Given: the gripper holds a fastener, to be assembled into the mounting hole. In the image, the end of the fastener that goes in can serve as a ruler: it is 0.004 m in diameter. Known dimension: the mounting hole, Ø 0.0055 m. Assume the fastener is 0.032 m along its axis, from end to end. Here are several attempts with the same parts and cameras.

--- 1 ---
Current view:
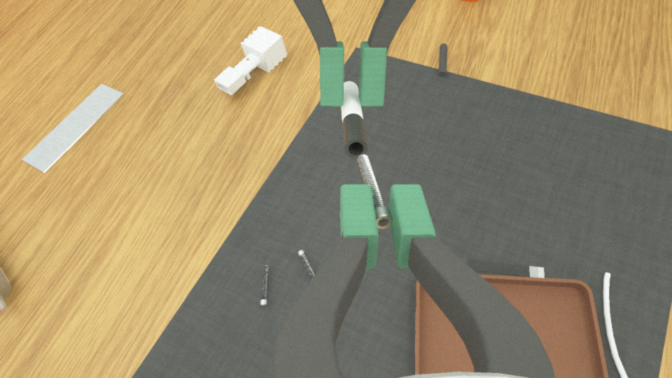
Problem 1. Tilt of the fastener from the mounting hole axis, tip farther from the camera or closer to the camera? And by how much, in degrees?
closer, 7°
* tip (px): (362, 158)
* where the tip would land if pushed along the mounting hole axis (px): (362, 152)

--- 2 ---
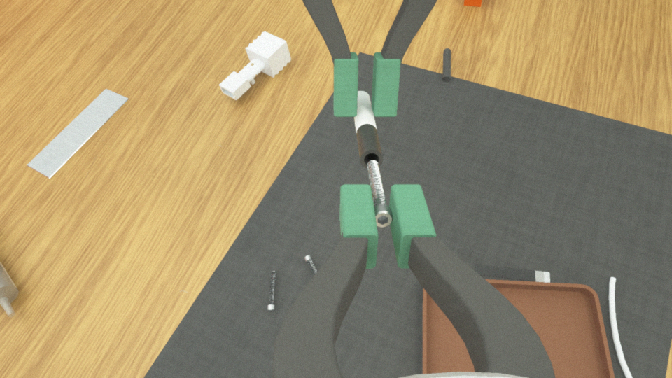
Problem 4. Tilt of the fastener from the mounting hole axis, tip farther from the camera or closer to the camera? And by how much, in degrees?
0°
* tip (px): (372, 164)
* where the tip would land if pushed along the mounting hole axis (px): (371, 159)

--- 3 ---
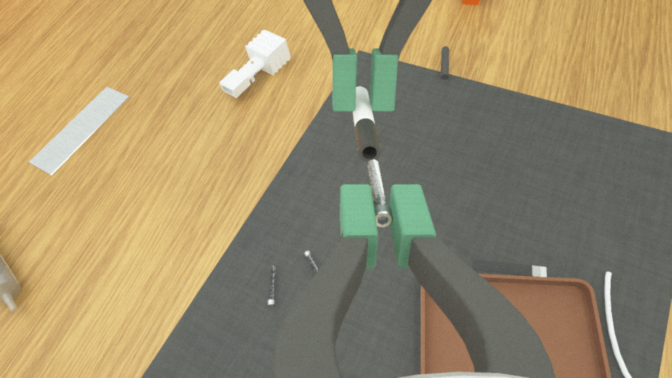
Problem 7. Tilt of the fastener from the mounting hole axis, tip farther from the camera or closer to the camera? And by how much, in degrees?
0°
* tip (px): (373, 164)
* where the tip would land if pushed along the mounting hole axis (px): (370, 152)
